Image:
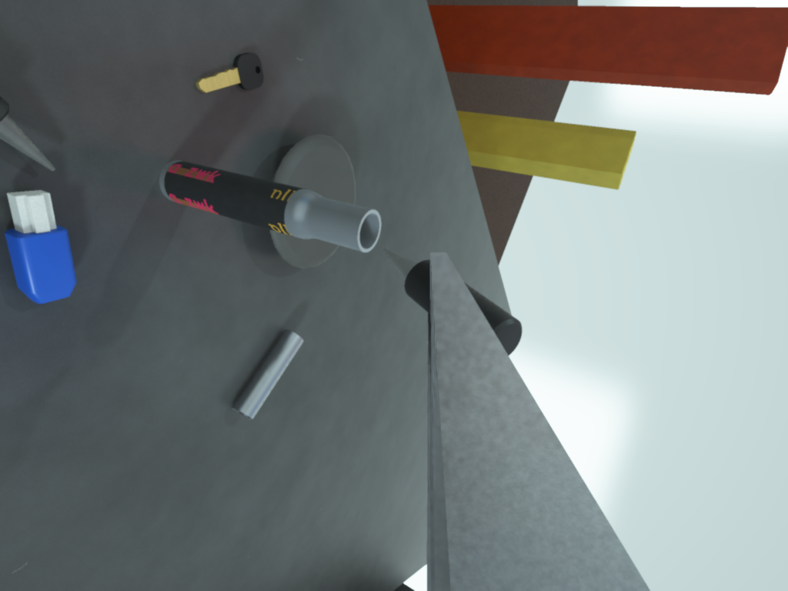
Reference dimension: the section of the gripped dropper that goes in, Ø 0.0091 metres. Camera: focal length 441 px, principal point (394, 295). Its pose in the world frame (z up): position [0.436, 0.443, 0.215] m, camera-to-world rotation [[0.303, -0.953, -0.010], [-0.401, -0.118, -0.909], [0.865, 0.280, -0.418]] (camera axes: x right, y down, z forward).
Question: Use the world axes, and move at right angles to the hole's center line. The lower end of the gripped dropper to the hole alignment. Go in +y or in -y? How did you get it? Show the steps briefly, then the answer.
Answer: Move down in the image ≈ -5.8 mm, along [-0.99, -0.11, 0.00]
Move away from the camera ≈ 9.2 mm, along [0.11, -0.99, 0.00]
y: -5.8 × -0.11 + 9.2 × -0.99 = -8.5 mm
Answer: -y
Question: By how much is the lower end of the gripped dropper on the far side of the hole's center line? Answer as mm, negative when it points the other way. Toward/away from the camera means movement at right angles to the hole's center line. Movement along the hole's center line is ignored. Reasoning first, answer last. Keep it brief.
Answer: Leading end at (384, 250), hole at (369, 231)
Gap along the axis ≈ 13.9 mm
Pushed straight in, it lands at (355, 242)
Its miss has a component of 11.5 px toward the camera
Scale that way ≈ 1.25 px/mm
Offset = 11.5 / 1.25 = 9.2 mm
Answer: -9.2
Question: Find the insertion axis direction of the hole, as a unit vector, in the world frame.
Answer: [0.00, 0.00, -1.00]
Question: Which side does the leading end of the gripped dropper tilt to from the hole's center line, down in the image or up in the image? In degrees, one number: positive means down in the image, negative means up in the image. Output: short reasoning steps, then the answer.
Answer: Leading end at (384, 250)
50 mm back along its center line: (467, 314)
If it were straight, that would be at (509, 284)
The difference has a component of 36.4 px down in the image
At about 3.07 px/mm, that's 36.4 / 3.07 = 11.9 mm
Its rear end leans asin(11.9 / 50) = 14° that way, so its leading end points up in the image
Answer: -14
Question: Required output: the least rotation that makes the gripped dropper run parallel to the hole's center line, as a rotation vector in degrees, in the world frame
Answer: [22, 17, 0]
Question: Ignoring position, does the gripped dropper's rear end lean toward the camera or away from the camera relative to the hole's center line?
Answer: Toward
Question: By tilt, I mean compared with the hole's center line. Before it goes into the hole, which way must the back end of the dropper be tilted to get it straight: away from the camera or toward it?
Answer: The back end must be tilted 25° away from the camera.
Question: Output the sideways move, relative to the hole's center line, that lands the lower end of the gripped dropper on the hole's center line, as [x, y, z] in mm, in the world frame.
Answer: [6.8, -8.5, 0.0]
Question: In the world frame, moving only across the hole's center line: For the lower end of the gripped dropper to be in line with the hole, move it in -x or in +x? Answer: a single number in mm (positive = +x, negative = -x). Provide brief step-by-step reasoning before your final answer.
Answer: Move down in the image ≈ -5.8 mm, along [-0.99, -0.11, 0.00]
Move away from the camera ≈ 9.2 mm, along [0.11, -0.99, 0.00]
x: -5.8 × -0.99 + 9.2 × 0.11 = 6.8 mm
Answer: 6.8
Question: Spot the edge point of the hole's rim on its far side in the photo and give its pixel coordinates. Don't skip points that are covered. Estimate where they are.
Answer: (378, 233)
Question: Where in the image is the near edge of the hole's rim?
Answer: (360, 228)
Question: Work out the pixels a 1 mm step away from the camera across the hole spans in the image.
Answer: 1.2
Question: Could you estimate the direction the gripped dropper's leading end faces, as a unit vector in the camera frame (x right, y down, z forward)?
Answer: [-0.53, -0.47, 0.71]
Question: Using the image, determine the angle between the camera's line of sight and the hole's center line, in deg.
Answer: 60 deg
